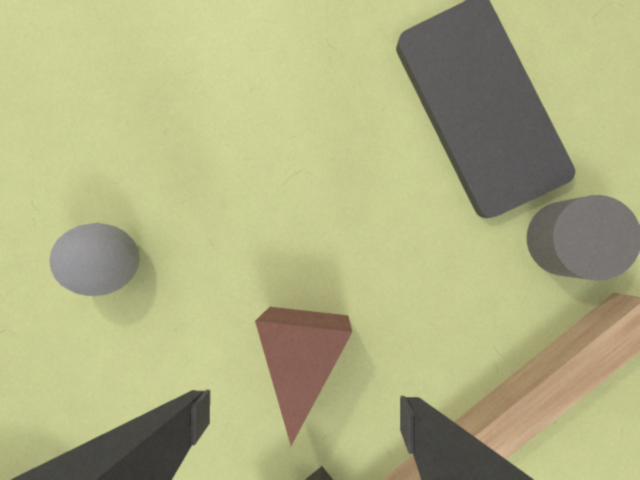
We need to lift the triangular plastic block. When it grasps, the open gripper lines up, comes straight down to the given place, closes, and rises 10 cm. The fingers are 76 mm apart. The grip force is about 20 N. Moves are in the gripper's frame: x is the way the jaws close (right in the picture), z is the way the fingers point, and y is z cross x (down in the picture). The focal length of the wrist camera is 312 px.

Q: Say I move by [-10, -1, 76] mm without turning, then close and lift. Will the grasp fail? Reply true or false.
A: false

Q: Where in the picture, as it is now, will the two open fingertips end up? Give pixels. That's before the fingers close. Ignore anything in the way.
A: [240, 344] and [357, 347]

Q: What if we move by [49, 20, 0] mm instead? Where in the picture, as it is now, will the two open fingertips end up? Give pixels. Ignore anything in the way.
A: [331, 461] and [526, 468]

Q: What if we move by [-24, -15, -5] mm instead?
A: [146, 372] and [339, 378]

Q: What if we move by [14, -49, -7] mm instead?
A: [242, 287] and [443, 290]

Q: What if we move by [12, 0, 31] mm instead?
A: [257, 375] and [410, 380]

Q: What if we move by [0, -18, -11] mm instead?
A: [200, 373] and [406, 379]

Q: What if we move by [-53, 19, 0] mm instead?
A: [83, 449] and [267, 456]

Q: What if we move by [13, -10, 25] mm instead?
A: [256, 360] and [415, 364]
